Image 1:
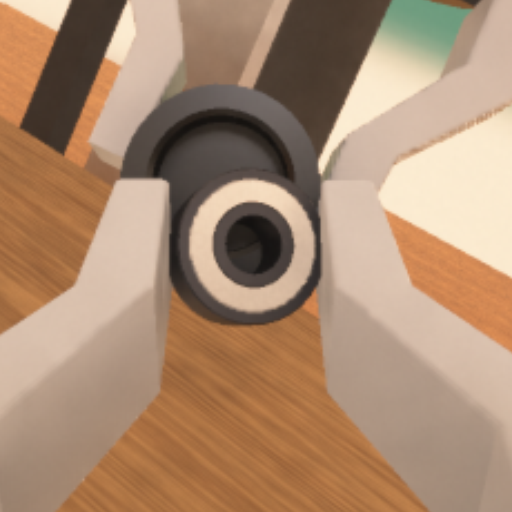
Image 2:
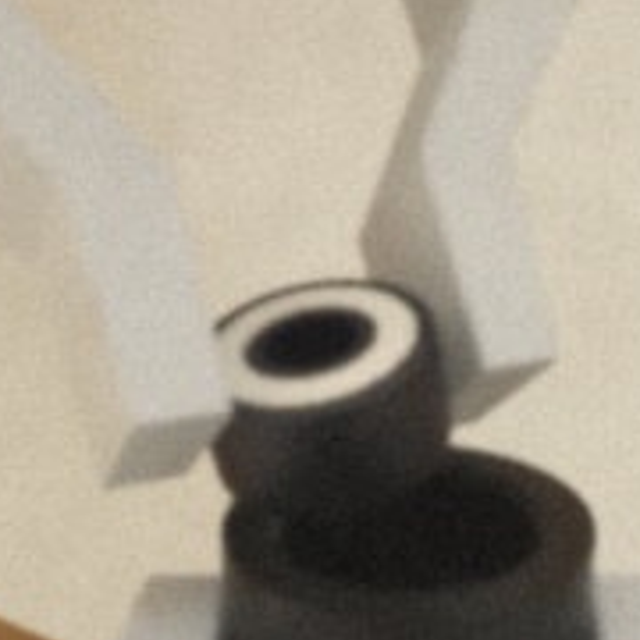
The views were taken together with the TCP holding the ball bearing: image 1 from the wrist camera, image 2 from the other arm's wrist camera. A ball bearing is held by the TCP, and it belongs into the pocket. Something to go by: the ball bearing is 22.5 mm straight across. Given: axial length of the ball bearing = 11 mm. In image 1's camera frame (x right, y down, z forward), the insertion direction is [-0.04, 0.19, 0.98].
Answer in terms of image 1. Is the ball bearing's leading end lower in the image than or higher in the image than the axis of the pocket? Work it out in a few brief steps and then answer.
Leading end at [235, 251], pocket at [220, 182]
Gap along the axis ≈ 3.8 mm
Pushed straight in, it lands at [235, 250]
Its miss has a component of 67.9 px toward the bottom of the picture
Scale that way ≈ 6.2 px/mm
Offset = 67.9 / 6.2 = 11.0 mm
=> Lower
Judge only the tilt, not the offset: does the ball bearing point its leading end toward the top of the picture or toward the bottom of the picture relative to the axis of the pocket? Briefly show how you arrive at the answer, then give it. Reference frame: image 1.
Leading end at [235, 251]
10 mm back along its center line: [252, 244]
If it were straight, that would be at [235, 253]
The difference has a component of 8.6 px toward the top of the picture
At about 7.01 px/mm, that's 8.6 / 7.01 = 1.2 mm
Its rear end leans asin(1.2 / 10) = 7° that way, so its leading end points toward the bottom of the picture
=> Down
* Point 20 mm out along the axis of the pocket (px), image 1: [217, 175]
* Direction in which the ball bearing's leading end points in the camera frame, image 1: [-0.28, 0.30, 0.91]
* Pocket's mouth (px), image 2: [409, 519]
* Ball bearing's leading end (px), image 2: [334, 439]
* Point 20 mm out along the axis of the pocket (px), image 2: [411, 304]
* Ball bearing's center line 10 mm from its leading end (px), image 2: [313, 350]
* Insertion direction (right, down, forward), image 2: [-0.02, 0.94, 0.35]
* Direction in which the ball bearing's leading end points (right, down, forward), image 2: [0.14, 0.83, 0.54]
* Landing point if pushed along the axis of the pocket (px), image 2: [335, 475]
